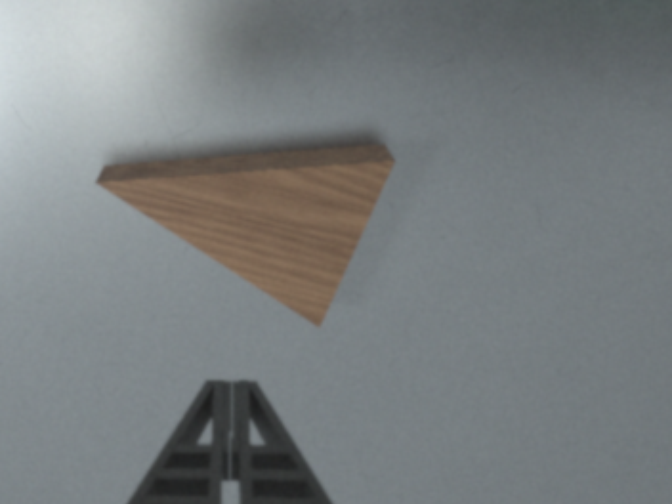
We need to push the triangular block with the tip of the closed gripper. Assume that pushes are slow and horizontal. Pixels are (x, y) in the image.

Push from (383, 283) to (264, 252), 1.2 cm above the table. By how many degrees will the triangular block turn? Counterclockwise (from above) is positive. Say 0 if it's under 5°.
-21
